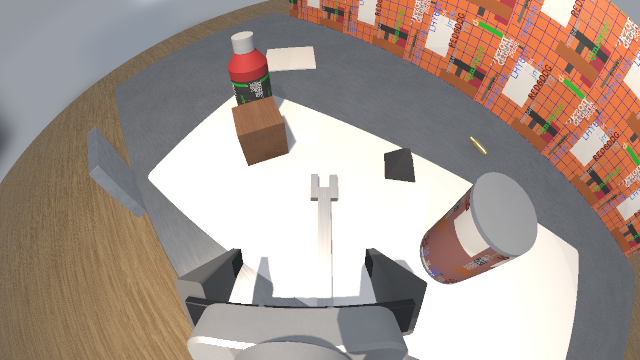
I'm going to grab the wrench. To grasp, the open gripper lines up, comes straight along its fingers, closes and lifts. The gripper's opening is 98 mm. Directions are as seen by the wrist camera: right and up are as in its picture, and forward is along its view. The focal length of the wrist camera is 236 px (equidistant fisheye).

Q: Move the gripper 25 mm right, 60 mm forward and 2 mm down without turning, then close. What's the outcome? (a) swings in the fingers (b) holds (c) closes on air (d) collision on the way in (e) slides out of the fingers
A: b

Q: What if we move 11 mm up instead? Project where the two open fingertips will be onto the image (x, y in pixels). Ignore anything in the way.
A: [241, 242] and [365, 242]

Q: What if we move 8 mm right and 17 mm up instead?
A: [250, 236] and [375, 235]
